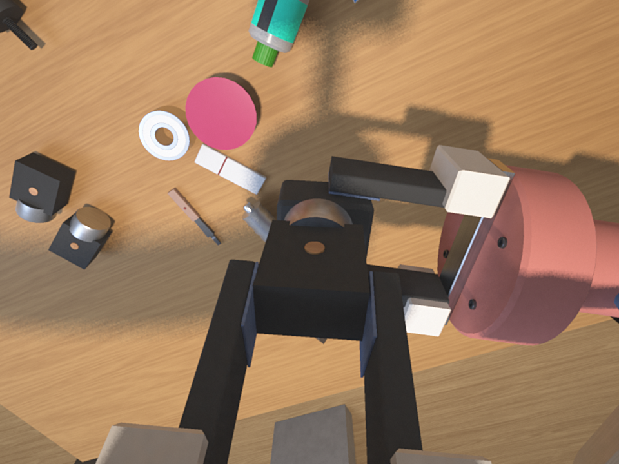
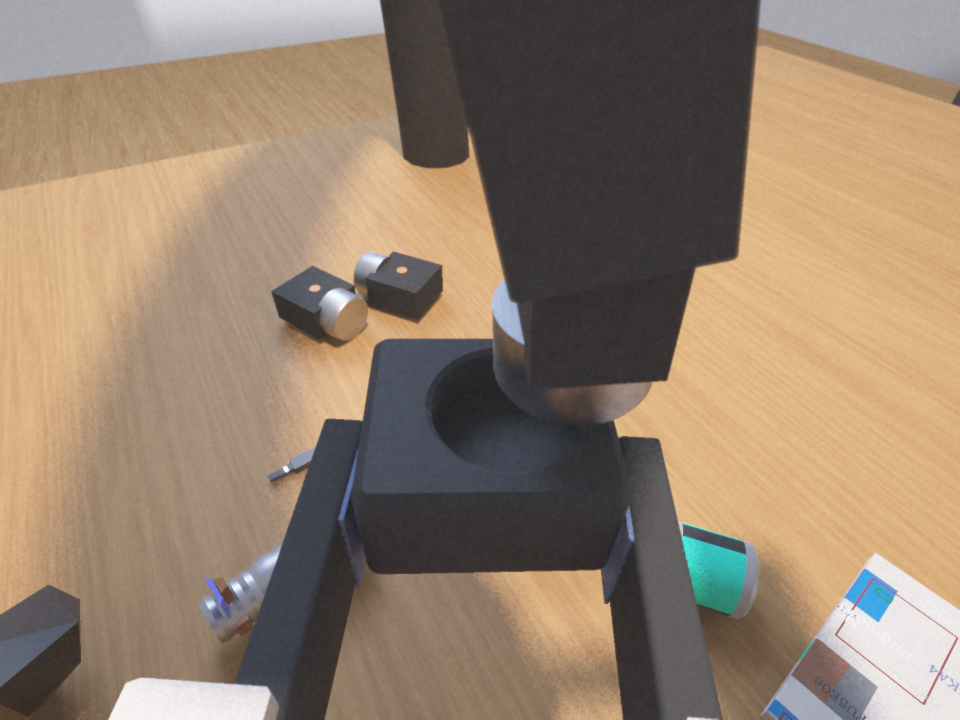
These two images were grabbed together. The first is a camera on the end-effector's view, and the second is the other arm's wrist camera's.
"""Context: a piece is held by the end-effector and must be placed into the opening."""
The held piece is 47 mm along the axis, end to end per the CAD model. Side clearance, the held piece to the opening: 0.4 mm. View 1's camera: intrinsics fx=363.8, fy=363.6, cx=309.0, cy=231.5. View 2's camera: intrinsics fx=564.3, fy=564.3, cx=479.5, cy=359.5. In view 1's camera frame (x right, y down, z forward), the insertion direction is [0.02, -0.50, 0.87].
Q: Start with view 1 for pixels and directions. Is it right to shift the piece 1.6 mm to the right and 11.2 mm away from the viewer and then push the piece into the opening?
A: No. Swing the piece's tail end 3° to the right and 3° toward the viewer, pivoting on its tip. Then make that move, and slide it straight in.
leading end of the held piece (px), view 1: (318, 228)
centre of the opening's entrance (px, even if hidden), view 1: (322, 243)
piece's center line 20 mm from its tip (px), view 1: (315, 258)
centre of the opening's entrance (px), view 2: (509, 403)
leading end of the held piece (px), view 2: (571, 370)
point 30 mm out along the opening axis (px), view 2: (521, 265)
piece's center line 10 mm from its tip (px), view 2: (576, 326)
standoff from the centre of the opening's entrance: 5.9 mm
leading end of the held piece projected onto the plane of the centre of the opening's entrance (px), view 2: (567, 393)
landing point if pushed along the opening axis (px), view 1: (318, 221)
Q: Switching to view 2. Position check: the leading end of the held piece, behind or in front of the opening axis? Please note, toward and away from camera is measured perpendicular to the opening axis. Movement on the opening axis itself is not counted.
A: behind
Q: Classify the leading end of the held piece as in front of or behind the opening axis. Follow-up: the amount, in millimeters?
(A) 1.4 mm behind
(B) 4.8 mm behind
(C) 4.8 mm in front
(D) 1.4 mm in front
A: B
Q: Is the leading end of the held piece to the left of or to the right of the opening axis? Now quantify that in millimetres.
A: 10.2 mm right
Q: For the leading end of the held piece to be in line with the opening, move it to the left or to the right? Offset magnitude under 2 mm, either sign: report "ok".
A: left
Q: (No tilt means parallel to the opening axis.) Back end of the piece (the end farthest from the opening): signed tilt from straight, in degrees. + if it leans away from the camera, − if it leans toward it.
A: 2°
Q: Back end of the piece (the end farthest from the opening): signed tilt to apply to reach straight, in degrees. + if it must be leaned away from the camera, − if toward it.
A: -2°
